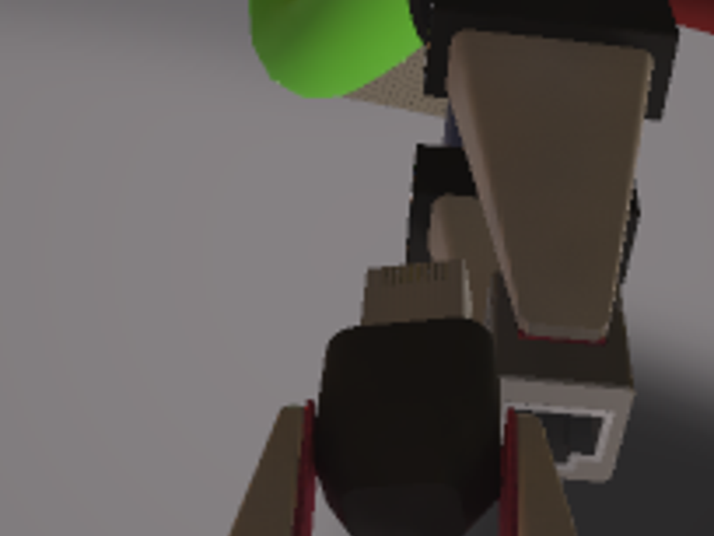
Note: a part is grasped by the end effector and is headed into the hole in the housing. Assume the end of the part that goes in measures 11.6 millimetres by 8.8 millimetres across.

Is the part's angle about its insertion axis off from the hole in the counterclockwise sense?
Yes.

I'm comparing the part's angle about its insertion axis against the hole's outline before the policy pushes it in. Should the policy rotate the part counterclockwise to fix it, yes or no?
No.

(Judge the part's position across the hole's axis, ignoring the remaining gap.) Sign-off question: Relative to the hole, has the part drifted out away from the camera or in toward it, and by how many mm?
In toward the camera, 25.1 mm

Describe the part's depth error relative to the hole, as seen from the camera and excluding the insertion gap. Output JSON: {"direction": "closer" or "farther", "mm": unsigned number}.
{"direction": "closer", "mm": 25.1}

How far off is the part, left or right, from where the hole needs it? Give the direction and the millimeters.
16.7 mm left
